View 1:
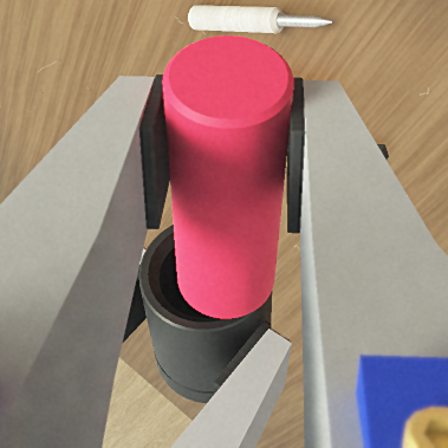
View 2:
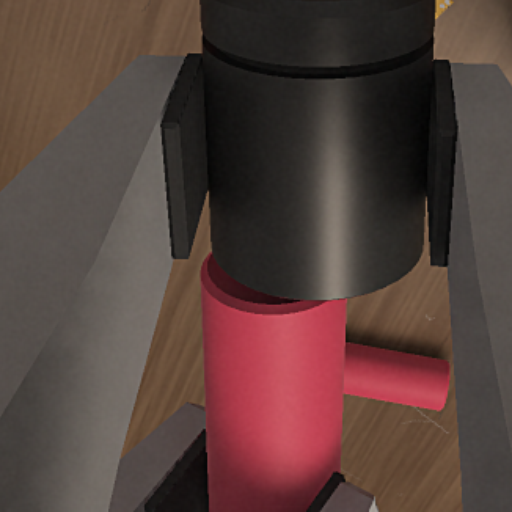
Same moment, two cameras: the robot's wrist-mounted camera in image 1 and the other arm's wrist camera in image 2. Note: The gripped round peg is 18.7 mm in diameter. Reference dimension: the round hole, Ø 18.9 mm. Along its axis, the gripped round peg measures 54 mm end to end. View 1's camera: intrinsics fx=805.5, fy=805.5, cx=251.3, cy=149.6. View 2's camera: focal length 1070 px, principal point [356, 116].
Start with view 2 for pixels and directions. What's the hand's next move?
Move the gripped round peg 5.5 mm right. Then guide it straight in.
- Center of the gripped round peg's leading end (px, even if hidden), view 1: [226, 277]
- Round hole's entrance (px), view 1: [205, 270]
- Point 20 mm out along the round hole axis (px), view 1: [200, 211]
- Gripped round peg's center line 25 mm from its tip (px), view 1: [227, 199]
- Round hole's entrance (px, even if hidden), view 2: [317, 242]
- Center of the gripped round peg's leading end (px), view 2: [274, 264]
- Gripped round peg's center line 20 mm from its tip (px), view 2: [274, 387]
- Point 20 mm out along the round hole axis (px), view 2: [317, 371]
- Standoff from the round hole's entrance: 3.1 mm
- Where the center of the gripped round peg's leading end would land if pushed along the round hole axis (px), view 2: [273, 243]
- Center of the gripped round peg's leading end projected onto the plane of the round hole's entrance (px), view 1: [226, 285]
